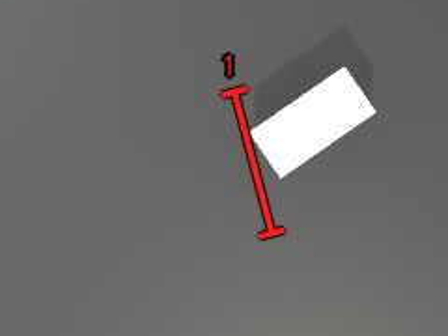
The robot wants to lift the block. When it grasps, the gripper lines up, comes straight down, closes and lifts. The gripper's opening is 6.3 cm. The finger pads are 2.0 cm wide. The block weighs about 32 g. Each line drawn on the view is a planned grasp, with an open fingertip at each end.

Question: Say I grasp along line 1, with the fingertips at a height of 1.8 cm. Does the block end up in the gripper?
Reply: No.
